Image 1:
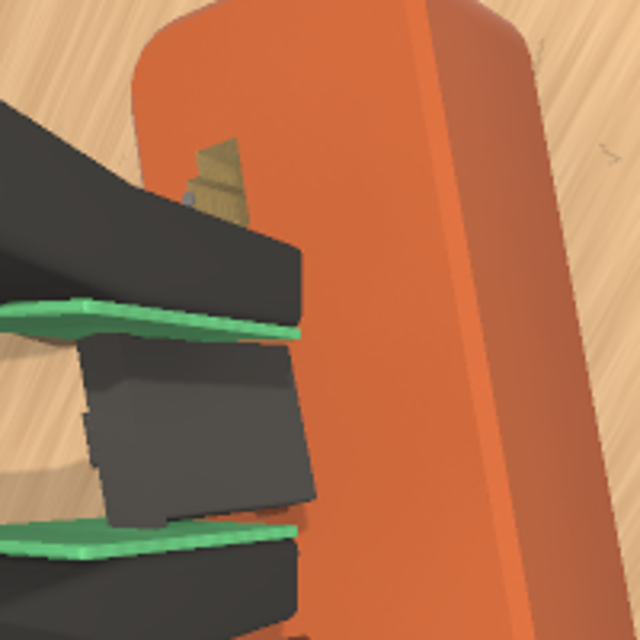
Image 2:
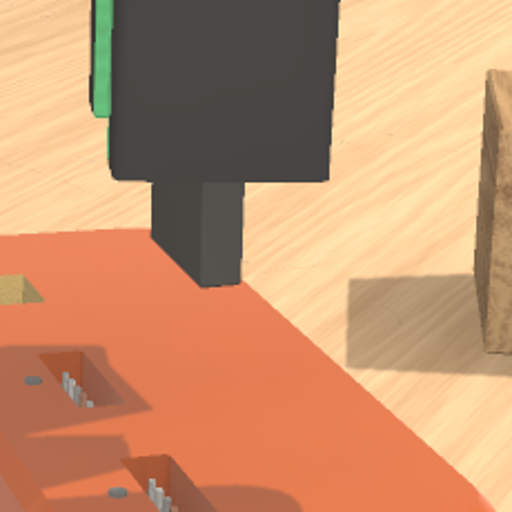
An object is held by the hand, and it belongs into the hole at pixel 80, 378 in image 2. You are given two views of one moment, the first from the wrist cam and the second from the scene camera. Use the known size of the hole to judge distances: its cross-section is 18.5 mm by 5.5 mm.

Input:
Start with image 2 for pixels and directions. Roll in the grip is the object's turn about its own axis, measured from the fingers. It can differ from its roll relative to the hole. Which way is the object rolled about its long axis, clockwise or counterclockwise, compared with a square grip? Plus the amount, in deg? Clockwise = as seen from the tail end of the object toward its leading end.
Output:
counterclockwise, 13 deg

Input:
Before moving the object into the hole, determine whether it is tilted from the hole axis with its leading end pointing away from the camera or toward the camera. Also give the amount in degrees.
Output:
away, 2 deg

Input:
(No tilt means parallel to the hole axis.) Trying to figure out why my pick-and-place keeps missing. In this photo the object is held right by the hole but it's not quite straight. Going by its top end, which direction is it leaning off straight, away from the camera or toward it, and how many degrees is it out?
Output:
Toward the camera, 2°

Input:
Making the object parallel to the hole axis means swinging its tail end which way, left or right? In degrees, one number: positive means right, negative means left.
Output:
0

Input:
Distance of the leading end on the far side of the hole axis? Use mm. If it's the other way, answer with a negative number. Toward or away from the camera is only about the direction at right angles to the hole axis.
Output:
3

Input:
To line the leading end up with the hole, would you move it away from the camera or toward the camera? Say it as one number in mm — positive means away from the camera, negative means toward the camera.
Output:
-3

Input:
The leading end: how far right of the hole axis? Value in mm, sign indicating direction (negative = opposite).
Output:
13
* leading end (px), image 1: [286, 425]
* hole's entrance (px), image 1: [261, 443]
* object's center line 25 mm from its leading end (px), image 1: [137, 431]
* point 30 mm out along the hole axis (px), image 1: [97, 443]
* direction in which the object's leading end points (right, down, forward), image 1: [0.50, -0.02, 0.87]
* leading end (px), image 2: [194, 261]
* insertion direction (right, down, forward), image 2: [-0.05, 0.97, 0.25]
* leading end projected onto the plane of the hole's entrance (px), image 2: [190, 370]
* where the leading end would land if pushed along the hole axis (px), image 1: [347, 427]
